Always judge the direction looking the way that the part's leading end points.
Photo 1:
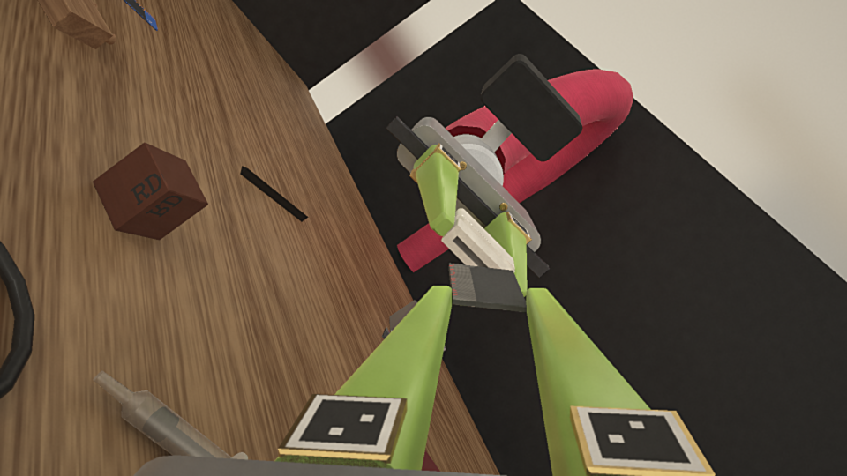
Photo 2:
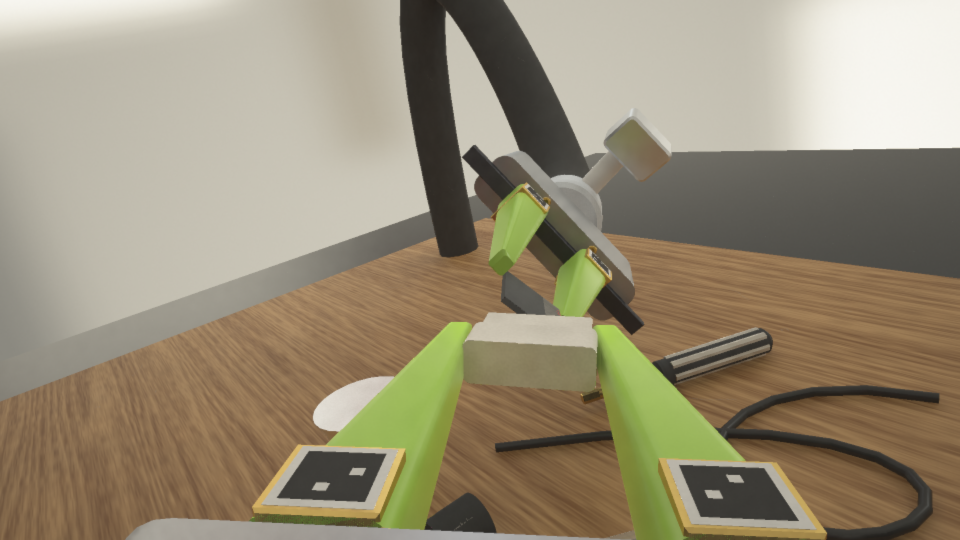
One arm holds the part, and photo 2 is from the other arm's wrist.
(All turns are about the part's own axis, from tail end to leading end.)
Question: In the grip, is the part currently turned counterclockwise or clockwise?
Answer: Clockwise
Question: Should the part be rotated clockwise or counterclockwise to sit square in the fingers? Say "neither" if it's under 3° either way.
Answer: Counterclockwise
